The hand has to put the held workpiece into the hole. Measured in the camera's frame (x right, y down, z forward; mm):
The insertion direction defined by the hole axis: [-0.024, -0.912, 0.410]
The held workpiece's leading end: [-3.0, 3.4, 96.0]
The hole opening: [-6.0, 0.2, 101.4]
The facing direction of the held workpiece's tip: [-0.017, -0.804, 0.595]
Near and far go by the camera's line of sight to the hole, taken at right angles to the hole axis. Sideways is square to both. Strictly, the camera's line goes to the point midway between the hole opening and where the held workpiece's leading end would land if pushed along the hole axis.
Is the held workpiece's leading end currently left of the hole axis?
No

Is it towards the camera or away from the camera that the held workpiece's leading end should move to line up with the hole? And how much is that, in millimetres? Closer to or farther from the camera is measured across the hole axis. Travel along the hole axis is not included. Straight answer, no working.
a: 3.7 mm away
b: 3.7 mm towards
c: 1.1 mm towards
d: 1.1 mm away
a

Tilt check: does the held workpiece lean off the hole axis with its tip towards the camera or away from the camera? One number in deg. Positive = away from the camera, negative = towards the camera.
+12

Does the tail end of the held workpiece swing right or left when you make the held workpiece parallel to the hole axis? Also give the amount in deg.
Right, 1°
